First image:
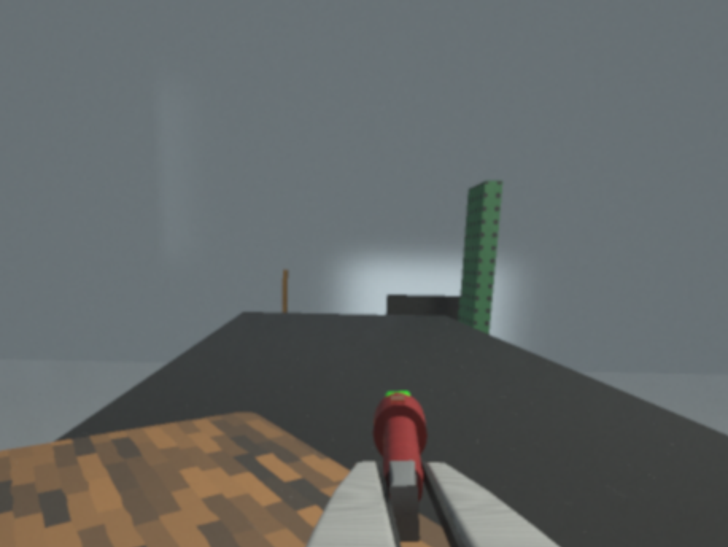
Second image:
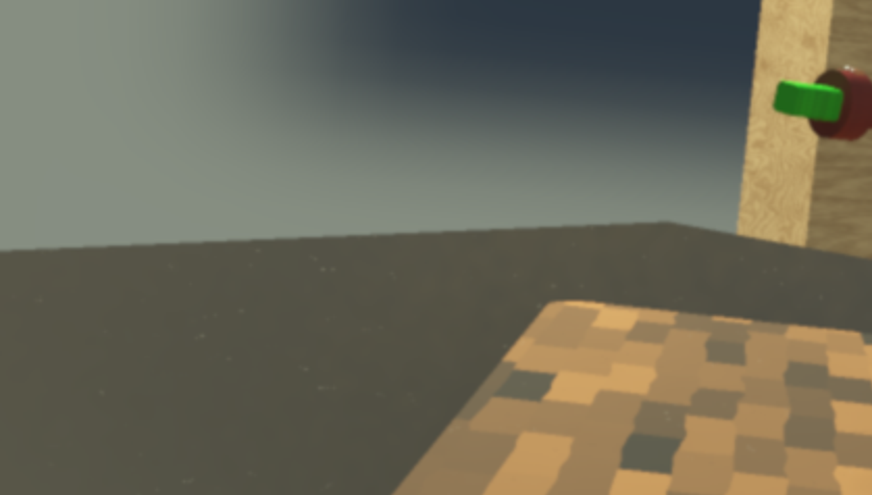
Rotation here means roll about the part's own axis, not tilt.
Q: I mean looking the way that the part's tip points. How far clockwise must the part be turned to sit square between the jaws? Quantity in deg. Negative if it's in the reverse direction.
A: +5
